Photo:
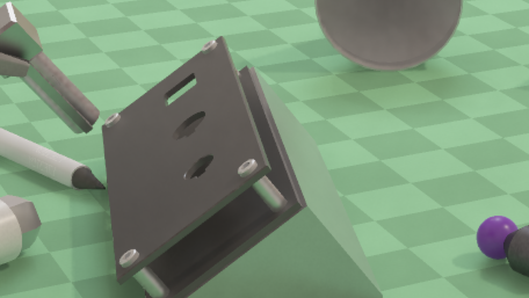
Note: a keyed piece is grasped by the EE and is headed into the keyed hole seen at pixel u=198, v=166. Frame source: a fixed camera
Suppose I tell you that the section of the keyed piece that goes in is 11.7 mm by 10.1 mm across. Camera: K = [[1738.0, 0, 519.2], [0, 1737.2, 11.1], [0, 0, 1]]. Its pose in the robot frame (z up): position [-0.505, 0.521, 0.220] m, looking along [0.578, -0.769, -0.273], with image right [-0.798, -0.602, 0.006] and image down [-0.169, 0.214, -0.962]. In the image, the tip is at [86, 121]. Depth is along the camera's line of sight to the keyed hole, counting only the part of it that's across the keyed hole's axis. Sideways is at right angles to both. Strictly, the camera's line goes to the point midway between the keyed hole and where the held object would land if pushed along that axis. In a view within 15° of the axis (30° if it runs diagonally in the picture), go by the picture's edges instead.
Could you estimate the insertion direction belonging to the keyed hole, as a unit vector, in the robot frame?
[-0.36, -0.45, -0.82]
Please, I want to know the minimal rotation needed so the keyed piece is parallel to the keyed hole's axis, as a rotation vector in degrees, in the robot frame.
[6, 8, -7]
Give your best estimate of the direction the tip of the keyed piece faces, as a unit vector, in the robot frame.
[-0.18, -0.58, -0.80]
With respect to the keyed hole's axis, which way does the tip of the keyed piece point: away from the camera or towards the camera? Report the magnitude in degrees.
Away, 12°
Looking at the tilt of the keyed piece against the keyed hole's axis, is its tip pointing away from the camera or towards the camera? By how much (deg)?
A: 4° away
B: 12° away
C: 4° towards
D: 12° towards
B
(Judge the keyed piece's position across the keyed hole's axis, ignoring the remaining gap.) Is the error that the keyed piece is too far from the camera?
Yes
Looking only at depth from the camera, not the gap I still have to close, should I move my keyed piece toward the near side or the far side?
Toward the near side.
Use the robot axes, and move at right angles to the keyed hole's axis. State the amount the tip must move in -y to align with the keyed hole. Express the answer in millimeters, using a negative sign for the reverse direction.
-1.8
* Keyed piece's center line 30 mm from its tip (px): [23, 56]
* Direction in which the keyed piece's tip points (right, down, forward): [0.48, 0.67, 0.56]
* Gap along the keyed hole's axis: 25.3 mm
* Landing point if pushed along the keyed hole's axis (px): [138, 180]
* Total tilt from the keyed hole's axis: 12°
